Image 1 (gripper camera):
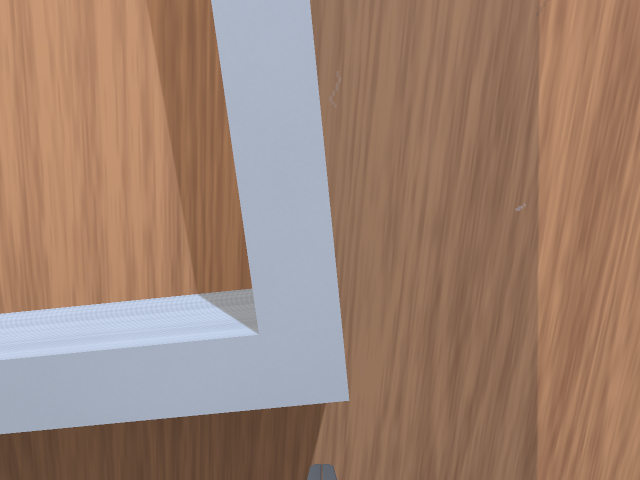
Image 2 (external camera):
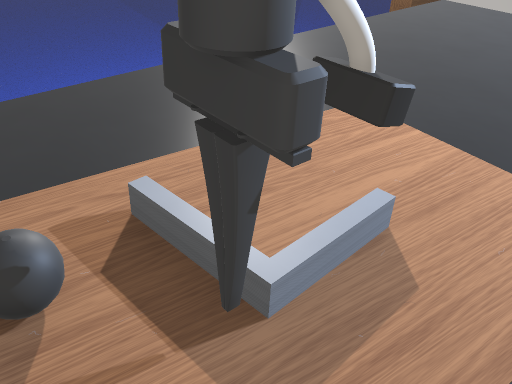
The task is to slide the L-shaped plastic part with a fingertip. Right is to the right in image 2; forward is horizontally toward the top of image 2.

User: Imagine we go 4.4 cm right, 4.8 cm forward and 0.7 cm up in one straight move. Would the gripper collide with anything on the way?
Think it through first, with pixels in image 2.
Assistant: Path of the gripper's tip: (230, 307) to (300, 248)
Height above the table: 2.1 cm to 2.9 cm
After 2.1 cm, a finger hits the L-shaped plastic part at (257, 274).
Answer: Yes
